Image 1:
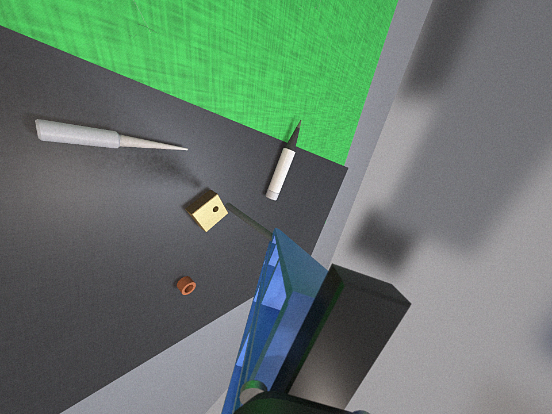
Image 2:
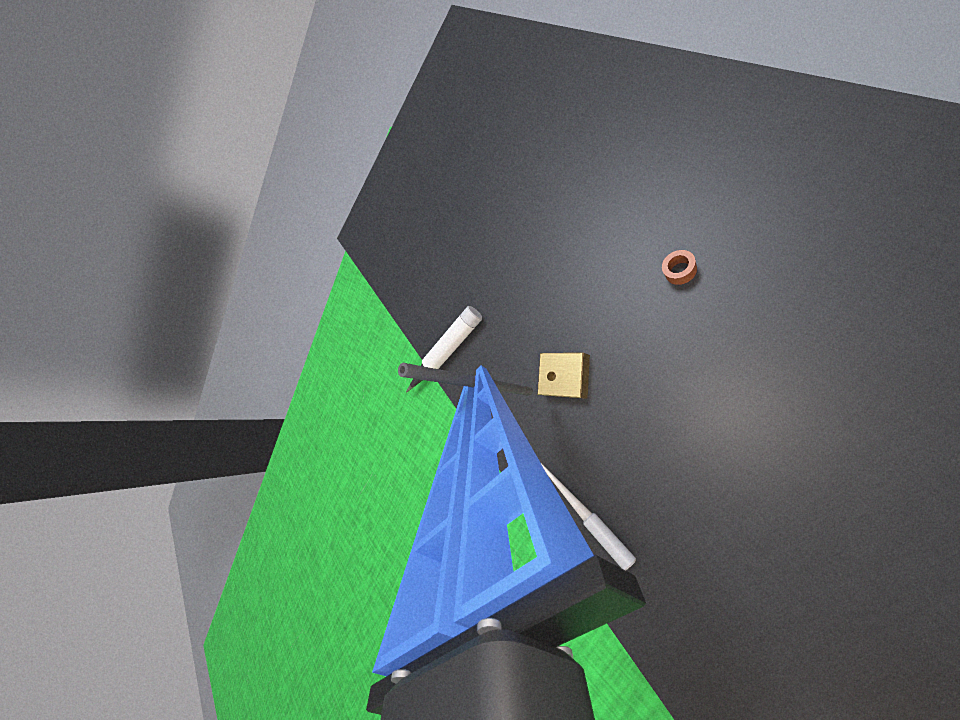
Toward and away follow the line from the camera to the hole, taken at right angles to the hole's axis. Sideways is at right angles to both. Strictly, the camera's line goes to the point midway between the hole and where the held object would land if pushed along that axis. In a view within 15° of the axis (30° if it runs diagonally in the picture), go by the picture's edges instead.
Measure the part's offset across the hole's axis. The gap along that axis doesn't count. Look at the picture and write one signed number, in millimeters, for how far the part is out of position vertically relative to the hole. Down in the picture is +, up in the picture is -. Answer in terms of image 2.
+13.4 mm
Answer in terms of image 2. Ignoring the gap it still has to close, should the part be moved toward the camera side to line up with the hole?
Yes
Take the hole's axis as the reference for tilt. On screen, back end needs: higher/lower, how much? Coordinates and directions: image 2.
Lower, 2°
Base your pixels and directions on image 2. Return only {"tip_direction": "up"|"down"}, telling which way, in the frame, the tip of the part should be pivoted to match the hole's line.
{"tip_direction": "up"}
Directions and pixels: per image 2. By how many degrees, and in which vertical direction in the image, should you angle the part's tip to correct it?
2° up
